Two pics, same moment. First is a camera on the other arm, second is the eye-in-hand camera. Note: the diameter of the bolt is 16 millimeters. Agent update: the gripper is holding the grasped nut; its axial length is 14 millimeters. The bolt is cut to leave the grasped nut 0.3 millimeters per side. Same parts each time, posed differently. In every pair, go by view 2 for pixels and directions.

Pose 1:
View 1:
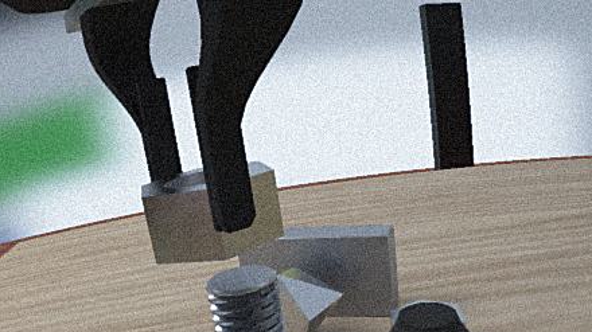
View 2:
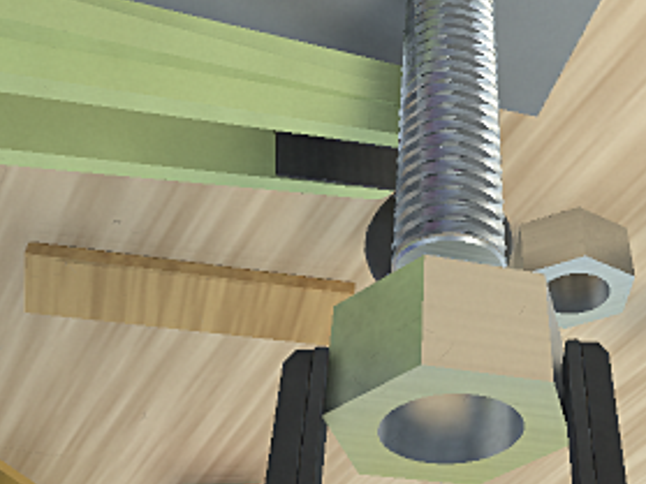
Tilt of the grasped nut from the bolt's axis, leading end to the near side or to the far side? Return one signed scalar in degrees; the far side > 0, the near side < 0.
0.0
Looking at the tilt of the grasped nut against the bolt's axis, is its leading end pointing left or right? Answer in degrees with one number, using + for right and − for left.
0.0

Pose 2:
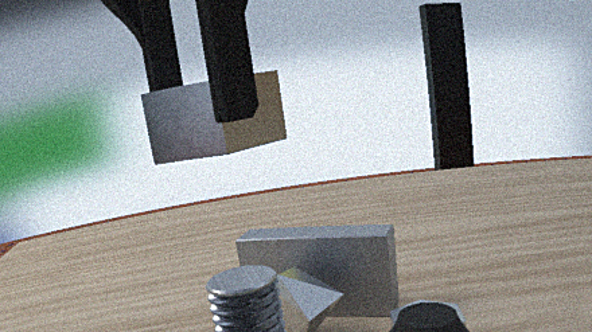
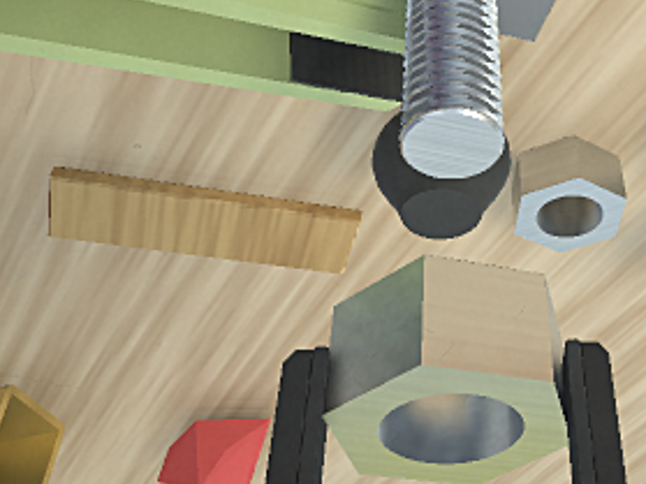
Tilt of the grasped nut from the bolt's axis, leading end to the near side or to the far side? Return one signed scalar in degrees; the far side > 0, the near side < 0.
0.0
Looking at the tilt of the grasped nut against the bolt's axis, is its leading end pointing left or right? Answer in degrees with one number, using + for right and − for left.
0.0

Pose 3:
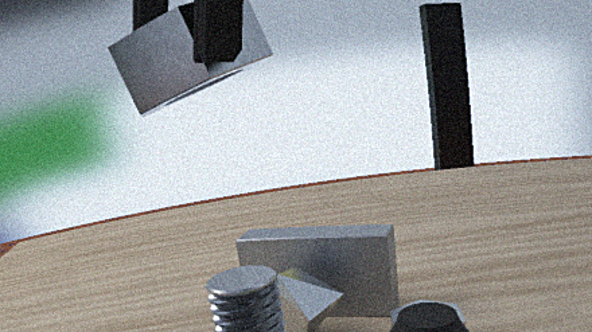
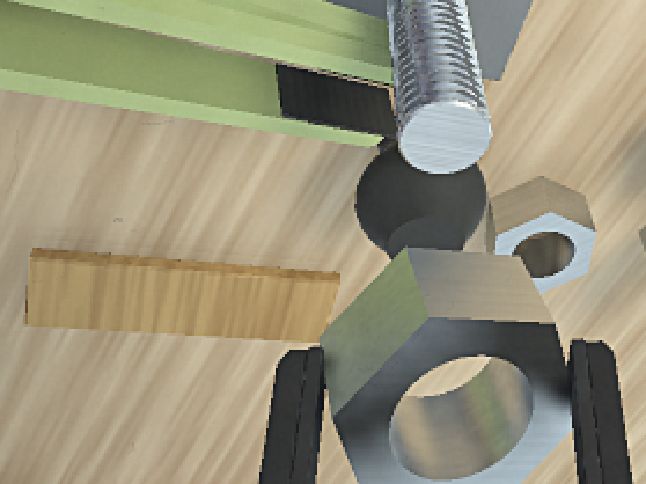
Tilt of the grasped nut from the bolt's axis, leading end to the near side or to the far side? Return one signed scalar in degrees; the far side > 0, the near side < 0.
11.9
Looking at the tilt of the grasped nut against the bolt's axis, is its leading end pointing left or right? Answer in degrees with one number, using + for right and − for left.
-9.2

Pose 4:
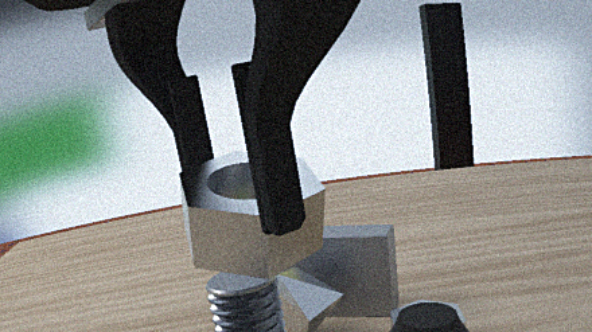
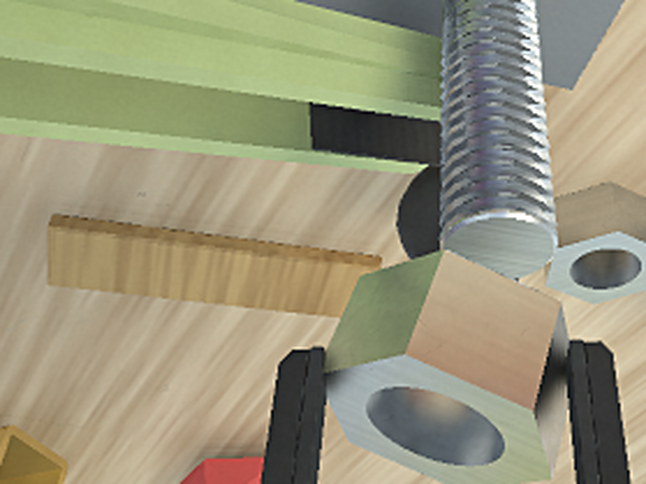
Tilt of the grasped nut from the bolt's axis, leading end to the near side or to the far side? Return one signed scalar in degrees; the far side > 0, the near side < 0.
1.8
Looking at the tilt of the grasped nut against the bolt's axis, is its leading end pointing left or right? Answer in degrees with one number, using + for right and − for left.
17.5

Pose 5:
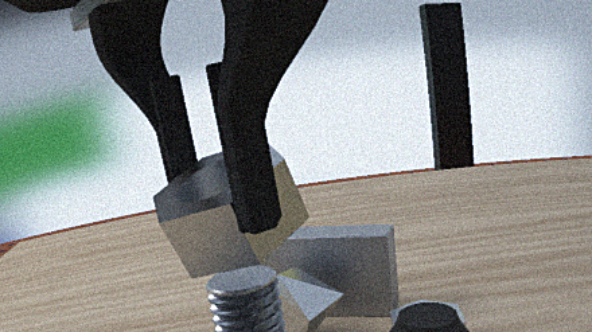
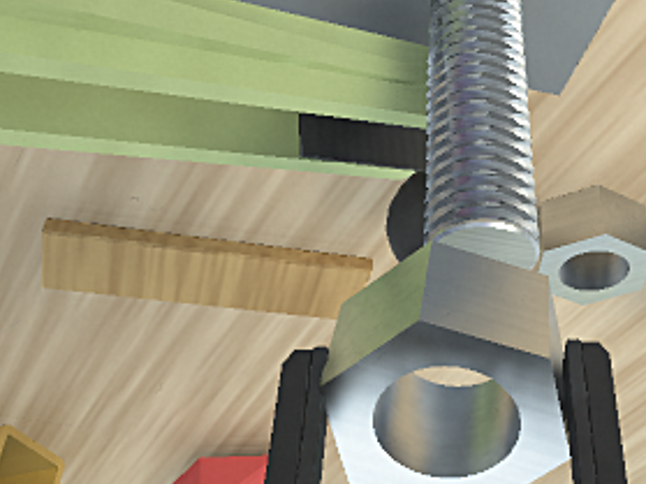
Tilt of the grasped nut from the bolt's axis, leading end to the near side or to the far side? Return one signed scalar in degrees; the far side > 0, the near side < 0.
18.8
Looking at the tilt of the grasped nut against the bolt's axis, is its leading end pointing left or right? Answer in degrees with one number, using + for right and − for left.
4.3
